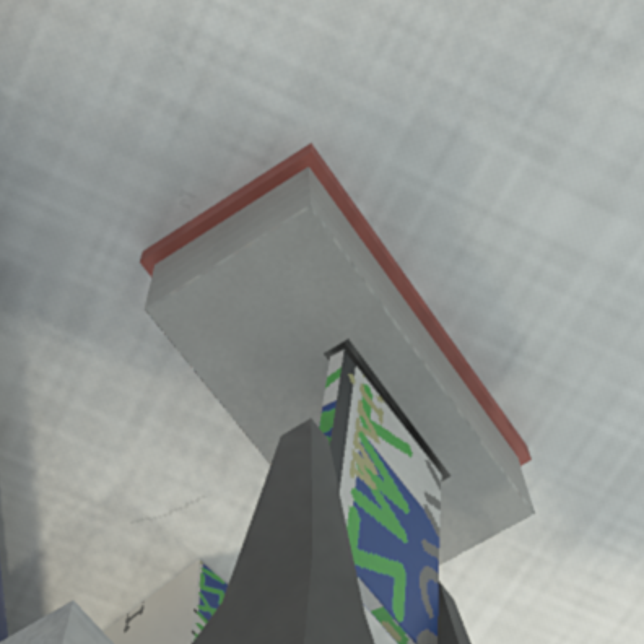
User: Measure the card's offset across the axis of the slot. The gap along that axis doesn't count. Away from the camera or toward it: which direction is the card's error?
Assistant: Toward the camera.
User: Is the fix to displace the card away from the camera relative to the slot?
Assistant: Yes
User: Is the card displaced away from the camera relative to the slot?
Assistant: No
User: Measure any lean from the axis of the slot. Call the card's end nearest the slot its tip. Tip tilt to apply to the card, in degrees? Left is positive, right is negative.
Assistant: +8°
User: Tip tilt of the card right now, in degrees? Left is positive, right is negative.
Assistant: -8°
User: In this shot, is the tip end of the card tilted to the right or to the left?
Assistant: It's tilted to the right.
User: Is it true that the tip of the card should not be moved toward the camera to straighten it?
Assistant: Yes
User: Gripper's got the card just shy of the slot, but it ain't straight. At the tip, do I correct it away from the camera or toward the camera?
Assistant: Away
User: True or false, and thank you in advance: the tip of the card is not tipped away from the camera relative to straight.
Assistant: True
